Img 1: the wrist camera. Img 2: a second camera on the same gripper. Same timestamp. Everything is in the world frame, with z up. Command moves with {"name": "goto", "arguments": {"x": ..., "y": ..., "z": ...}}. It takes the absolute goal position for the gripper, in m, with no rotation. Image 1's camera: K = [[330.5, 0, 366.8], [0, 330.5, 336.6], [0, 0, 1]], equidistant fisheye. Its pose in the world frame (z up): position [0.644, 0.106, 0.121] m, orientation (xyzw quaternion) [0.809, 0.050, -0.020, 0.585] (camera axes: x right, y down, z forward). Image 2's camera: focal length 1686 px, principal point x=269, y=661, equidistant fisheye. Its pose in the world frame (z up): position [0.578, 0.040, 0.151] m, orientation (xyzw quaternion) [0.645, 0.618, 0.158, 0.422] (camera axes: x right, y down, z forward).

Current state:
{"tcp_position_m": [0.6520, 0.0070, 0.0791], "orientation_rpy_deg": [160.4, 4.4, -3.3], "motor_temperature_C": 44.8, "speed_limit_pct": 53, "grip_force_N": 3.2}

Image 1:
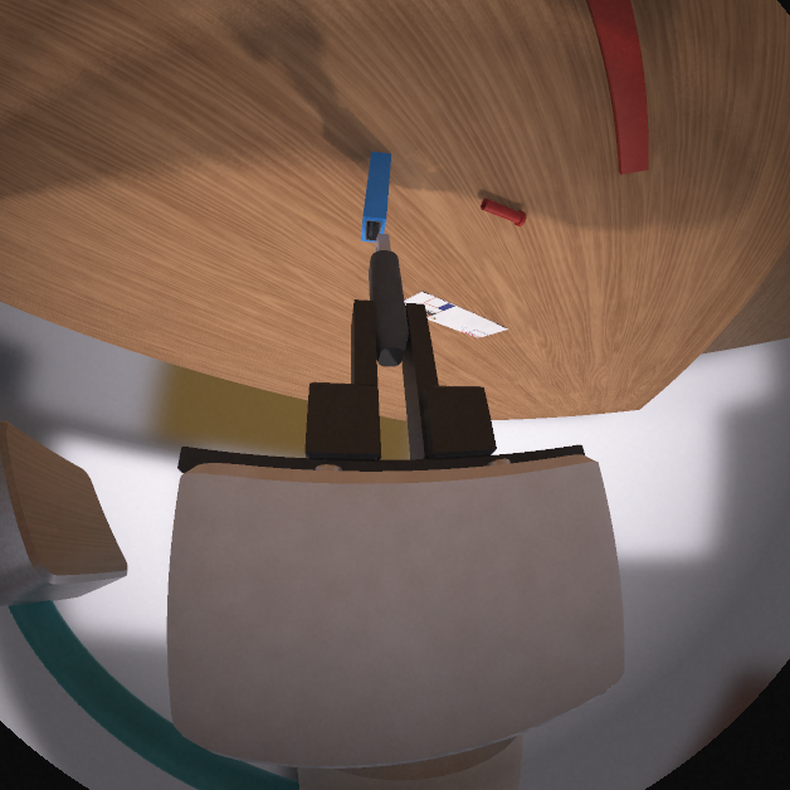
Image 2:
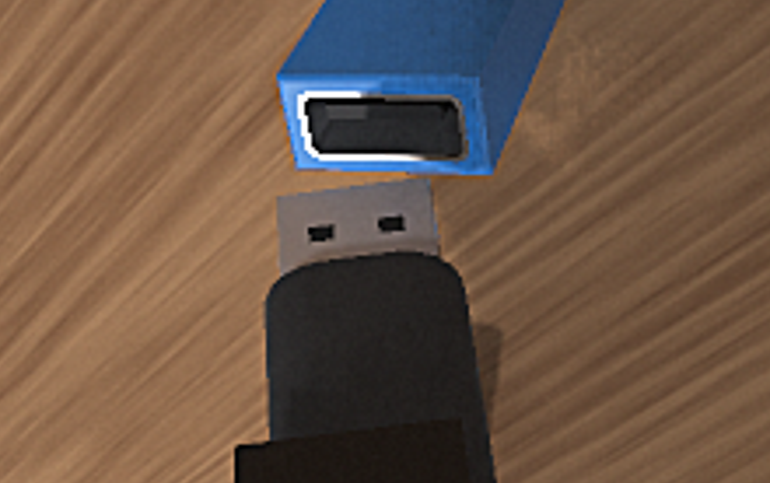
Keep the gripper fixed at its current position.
{"name": "goto", "arguments": {"x": 0.6520, "y": 0.0070, "z": 0.0791}}

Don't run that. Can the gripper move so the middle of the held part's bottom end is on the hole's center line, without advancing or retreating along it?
{"name": "goto", "arguments": {"x": 0.6482, "y": 0.0082, "z": 0.0791}}
